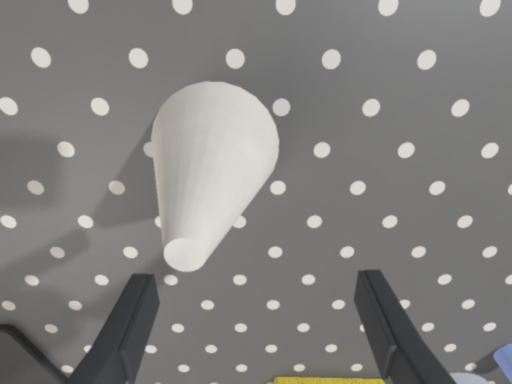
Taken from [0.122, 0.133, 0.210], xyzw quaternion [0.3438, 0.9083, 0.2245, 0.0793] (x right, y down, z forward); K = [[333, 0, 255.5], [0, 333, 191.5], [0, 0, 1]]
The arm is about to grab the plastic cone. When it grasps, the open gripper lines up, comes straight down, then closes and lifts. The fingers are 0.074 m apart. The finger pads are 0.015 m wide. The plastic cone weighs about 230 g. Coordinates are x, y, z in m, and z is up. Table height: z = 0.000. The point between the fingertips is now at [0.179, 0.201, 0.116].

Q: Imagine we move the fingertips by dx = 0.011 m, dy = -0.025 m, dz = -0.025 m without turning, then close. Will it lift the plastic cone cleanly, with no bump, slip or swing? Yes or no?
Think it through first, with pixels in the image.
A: Open fingertips: [110, 226] and [284, 223]
Their height above the table: 0.091 m
Way in: clear.
The fingers overlap it by 0.023 m from their tips.
Width at the pads: 0.028 m
Once gripped, the pads press on it about 15° from head-on.
Weight: about 230 g
Center of mass: [209, 167], 0.002 m horizontally from the middle of where it's gripped
The pads can hold that.
Answer: Yes

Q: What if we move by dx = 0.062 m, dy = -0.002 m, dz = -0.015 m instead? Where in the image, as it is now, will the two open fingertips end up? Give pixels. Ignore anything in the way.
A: [75, 328] and [233, 326]

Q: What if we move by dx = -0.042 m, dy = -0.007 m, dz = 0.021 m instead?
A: [220, 252] and [489, 248]

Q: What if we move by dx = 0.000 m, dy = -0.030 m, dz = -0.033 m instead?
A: [124, 194] and [296, 191]

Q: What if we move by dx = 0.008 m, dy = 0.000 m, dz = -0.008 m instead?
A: [150, 282] and [334, 279]
